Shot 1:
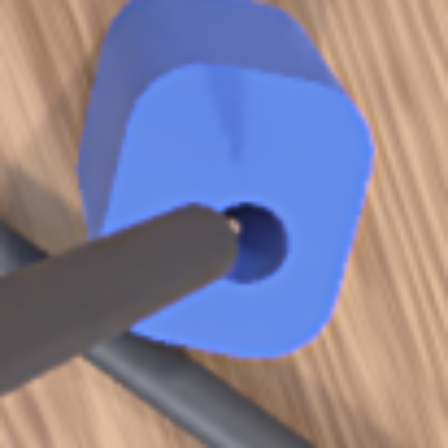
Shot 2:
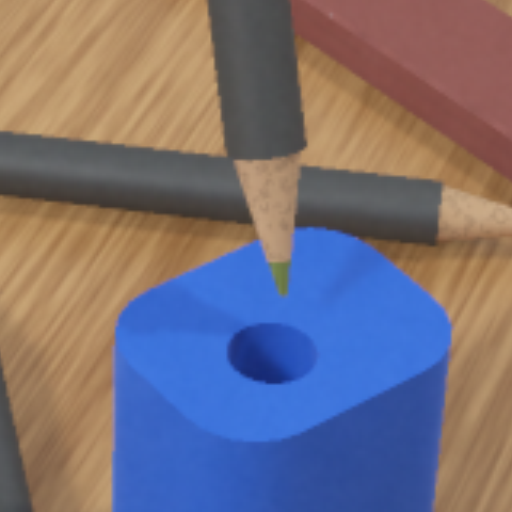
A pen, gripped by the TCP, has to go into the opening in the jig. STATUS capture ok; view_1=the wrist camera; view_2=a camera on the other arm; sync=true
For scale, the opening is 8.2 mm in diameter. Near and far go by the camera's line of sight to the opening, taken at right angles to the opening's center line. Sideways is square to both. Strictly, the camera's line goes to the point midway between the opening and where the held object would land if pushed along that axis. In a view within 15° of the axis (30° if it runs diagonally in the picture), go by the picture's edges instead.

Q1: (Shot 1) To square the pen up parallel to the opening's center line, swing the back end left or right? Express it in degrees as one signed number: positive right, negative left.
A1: 16
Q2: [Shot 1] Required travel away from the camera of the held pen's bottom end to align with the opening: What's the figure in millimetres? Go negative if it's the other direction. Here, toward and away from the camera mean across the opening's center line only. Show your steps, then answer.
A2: Shot 1: leading end at [235, 226], opening at [245, 243]
Shot 2: leading end at [283, 295], opening at [272, 352]
Let g be the gap along the axis, d the offset away from shot 1's camera, and s the offset to the right in shot 1
s ≈ -0.3 mm
In shot 1 it looks -1.8 mm out along the axis: 0.36 g + 0.93 d = -1.8
In shot 2 it looks 5.2 mm out along the axis: 0.75 g - 0.64 d - 0.19 s = 5.2
Solving: g = 3.9 mm, d = -3.5 mm
Final answer: 3.5
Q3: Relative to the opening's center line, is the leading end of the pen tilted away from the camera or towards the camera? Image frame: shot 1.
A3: Away
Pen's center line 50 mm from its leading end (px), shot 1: [63, 305]
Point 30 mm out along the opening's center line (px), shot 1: [294, 367]
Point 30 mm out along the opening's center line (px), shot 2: [287, 84]
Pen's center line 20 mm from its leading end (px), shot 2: [258, 80]
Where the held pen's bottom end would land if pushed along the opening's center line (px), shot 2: [281, 328]
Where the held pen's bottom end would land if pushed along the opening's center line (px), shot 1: [229, 212]
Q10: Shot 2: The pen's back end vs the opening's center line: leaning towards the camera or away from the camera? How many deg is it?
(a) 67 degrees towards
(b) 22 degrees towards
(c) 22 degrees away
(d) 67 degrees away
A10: c
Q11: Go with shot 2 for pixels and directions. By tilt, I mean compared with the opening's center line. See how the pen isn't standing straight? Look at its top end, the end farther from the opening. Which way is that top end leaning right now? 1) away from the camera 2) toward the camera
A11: 1
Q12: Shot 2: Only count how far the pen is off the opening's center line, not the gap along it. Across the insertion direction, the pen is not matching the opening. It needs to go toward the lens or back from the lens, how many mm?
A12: Toward the lens, 3.4 mm.
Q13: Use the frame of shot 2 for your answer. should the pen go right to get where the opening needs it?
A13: no
